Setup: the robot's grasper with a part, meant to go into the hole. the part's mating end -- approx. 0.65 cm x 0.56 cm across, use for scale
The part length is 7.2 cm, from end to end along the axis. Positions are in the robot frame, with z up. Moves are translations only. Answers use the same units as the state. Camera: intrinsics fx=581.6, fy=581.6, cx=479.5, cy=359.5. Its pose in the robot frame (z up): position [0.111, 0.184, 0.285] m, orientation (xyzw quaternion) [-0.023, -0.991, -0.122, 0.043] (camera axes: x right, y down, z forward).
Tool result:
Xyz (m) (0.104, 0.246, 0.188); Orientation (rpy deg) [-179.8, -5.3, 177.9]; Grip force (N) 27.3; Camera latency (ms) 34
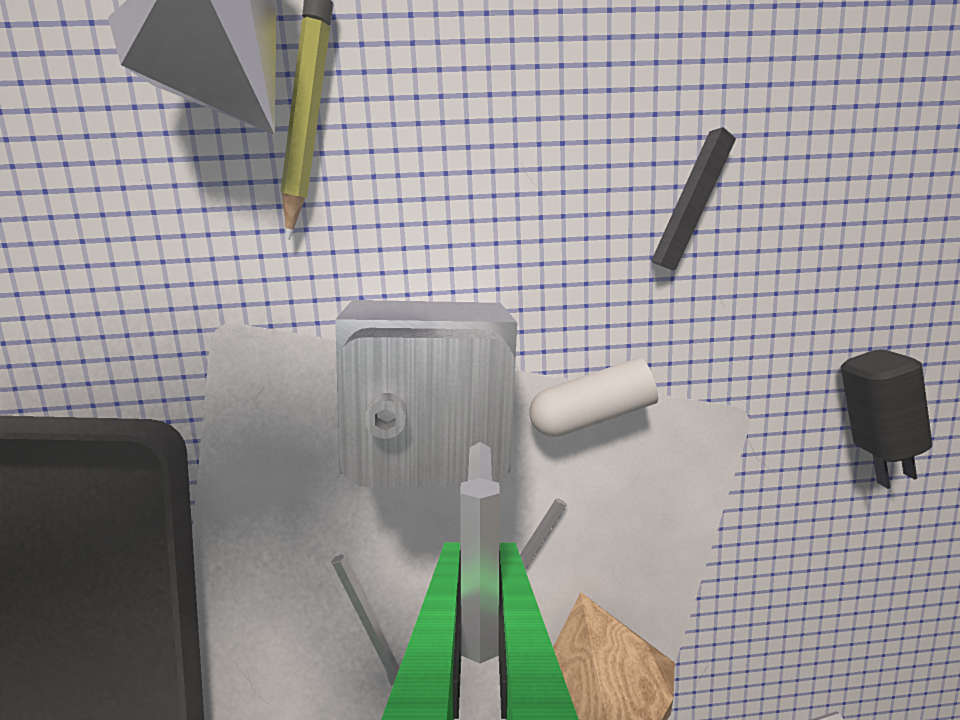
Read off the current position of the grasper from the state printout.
(0.104, 0.246, 0.188)

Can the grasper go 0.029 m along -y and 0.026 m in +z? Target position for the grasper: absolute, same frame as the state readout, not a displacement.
(0.104, 0.217, 0.214)
